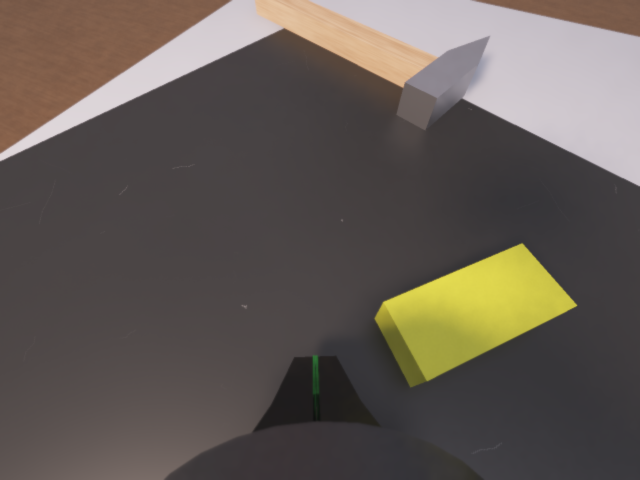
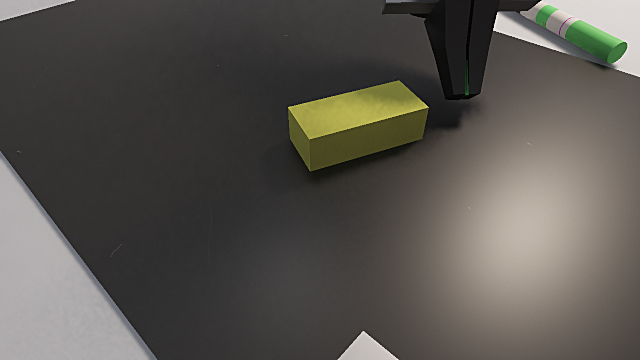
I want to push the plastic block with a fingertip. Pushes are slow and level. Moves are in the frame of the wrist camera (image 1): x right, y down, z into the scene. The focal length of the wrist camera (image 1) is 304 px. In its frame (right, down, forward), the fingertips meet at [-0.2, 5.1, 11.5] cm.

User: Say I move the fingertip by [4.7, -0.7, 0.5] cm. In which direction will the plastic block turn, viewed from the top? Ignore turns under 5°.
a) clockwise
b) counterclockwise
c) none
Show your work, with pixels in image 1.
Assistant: The push goes from [315, 373] to [433, 350].
In image 1, it goes mostly right.
The center of mass is at [468, 312].
The push's line passes below the center of mass.
Pushing right, below the center of mass, turns it counterclockwise.
Answer: b
